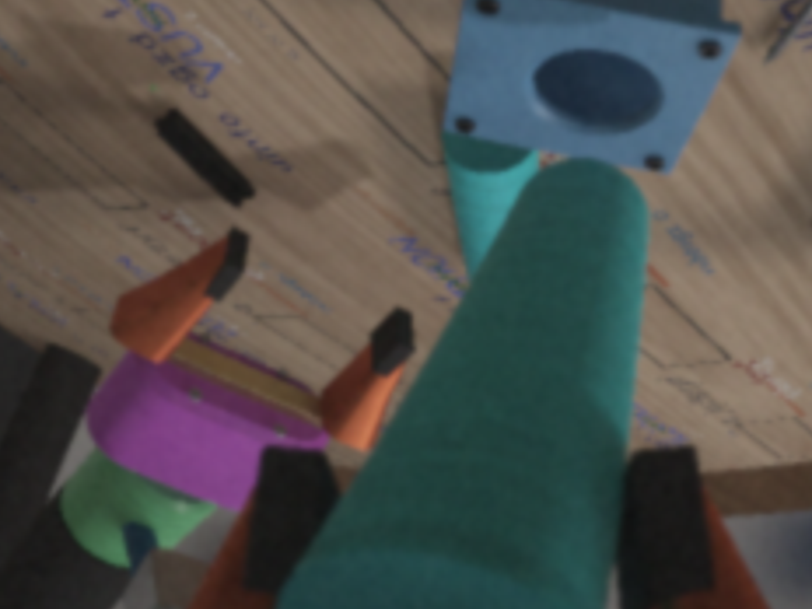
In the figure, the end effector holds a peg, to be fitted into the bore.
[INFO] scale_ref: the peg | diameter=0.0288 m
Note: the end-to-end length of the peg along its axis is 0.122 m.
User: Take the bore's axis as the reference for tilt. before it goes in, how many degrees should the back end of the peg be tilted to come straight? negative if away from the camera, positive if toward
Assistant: -39.4°
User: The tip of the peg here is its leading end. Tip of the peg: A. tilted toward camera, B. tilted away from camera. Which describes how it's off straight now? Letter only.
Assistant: B
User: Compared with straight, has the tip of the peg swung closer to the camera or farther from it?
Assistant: farther
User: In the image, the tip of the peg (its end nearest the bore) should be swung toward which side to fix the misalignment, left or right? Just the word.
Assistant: left
